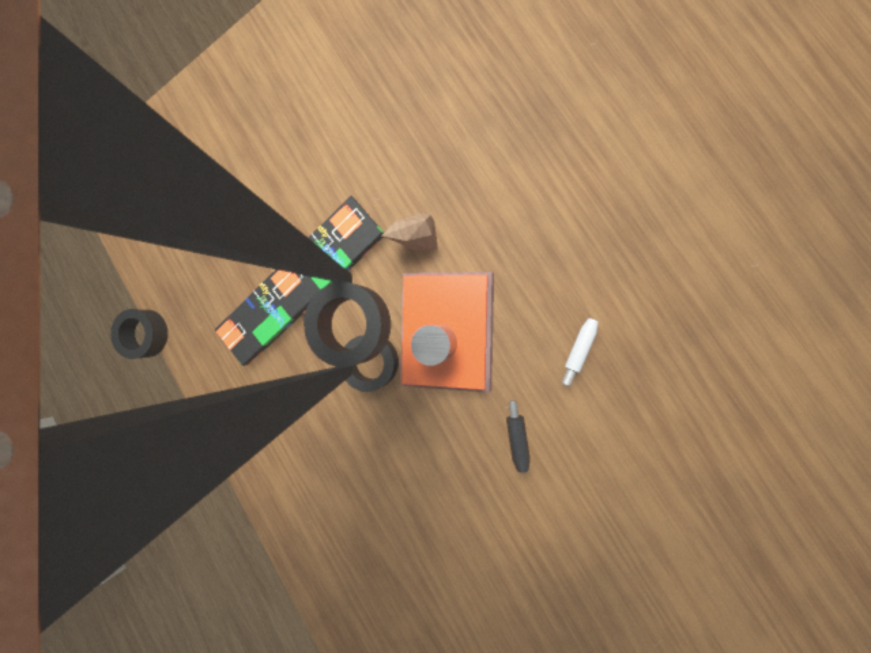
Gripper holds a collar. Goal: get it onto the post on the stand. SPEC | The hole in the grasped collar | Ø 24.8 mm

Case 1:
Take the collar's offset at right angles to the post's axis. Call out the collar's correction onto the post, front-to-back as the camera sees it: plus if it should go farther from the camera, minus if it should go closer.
-26.0 mm
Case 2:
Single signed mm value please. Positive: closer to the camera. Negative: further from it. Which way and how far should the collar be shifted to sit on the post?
26.0
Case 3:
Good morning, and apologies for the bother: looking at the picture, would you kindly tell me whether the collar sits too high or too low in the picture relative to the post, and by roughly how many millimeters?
Too high, by 14.8 mm
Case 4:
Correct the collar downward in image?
Yes
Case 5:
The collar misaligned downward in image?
No
